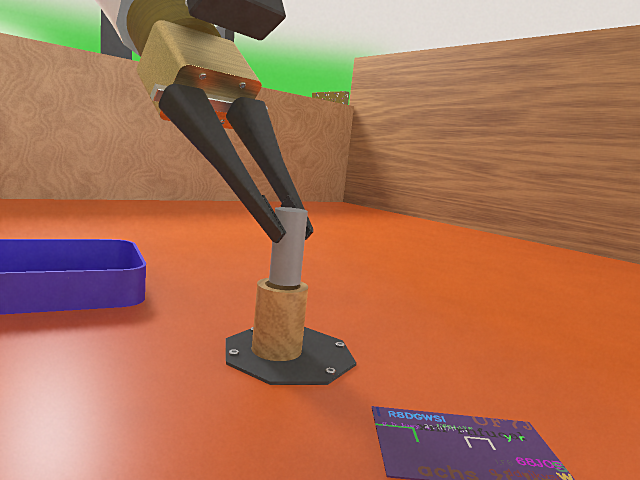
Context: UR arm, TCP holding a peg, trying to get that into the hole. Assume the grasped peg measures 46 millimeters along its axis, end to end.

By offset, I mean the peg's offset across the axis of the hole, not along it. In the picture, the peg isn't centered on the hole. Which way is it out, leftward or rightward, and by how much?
Rightward, 1.0 mm
